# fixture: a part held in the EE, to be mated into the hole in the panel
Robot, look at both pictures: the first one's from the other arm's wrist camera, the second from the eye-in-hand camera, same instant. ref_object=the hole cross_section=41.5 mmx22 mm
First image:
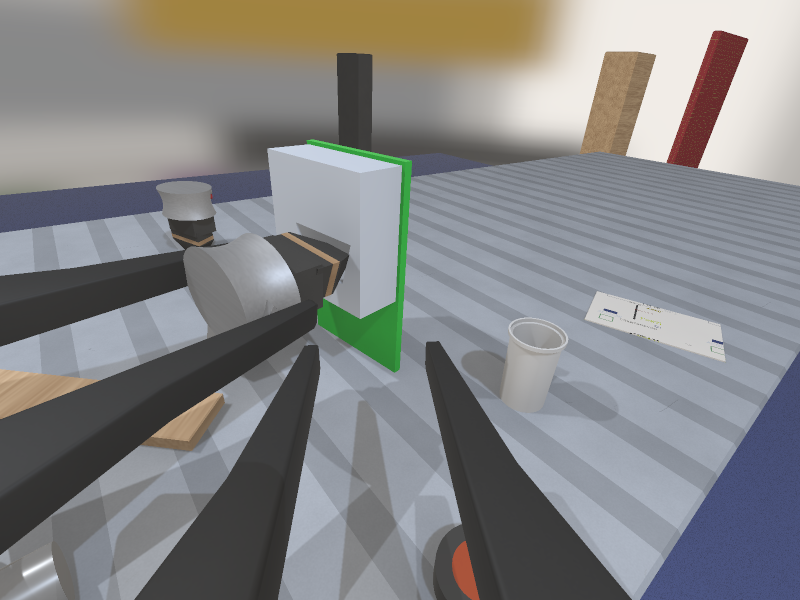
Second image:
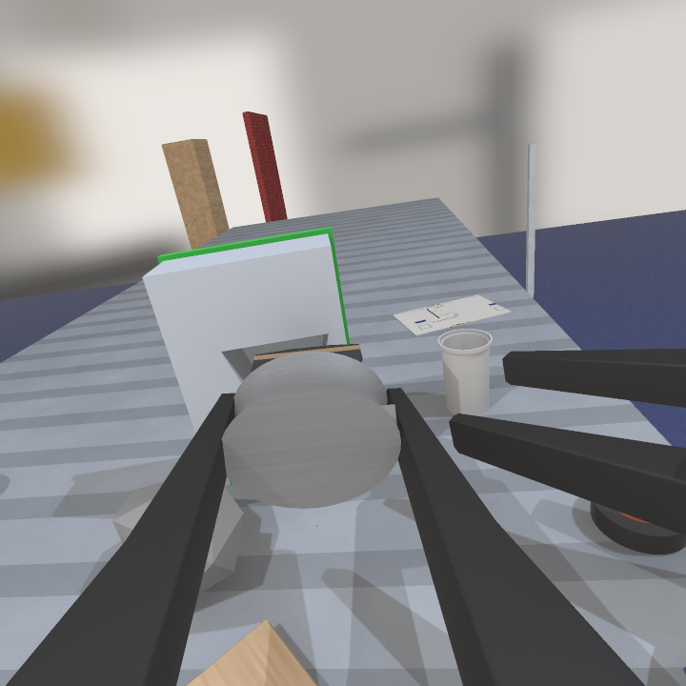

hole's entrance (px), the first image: (322, 254)
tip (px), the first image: (338, 256)
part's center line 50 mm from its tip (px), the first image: (239, 290)
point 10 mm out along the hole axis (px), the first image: (305, 259)
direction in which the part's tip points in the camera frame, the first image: [0.67, -0.34, 0.66]
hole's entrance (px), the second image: (280, 368)
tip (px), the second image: (309, 356)
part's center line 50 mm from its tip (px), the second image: (310, 429)
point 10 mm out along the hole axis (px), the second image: (279, 380)
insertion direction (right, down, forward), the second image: [-0.07, -0.39, 0.92]
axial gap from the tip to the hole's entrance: 0 mm
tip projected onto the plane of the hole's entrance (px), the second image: (309, 356)
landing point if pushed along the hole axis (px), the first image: (338, 256)
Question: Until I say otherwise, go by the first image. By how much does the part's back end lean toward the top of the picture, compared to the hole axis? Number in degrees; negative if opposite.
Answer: 0
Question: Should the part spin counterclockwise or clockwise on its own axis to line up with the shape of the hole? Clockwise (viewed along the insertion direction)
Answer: counterclockwise
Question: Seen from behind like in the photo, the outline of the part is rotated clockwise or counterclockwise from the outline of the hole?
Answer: clockwise
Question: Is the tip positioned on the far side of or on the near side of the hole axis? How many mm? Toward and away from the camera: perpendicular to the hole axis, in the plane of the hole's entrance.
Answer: near side, 12 mm
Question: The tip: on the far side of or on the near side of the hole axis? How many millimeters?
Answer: near side, 12 mm
